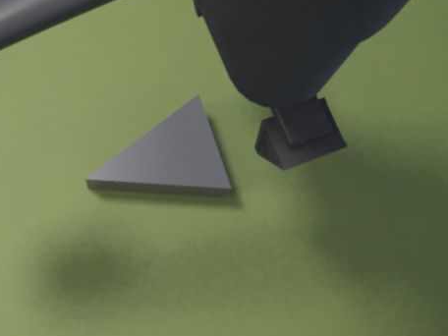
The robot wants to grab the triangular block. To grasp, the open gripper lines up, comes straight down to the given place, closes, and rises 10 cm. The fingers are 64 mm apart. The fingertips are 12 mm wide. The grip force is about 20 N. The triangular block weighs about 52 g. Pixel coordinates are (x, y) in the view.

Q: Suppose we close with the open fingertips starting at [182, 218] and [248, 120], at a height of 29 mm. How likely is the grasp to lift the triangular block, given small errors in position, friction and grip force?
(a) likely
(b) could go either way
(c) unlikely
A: b
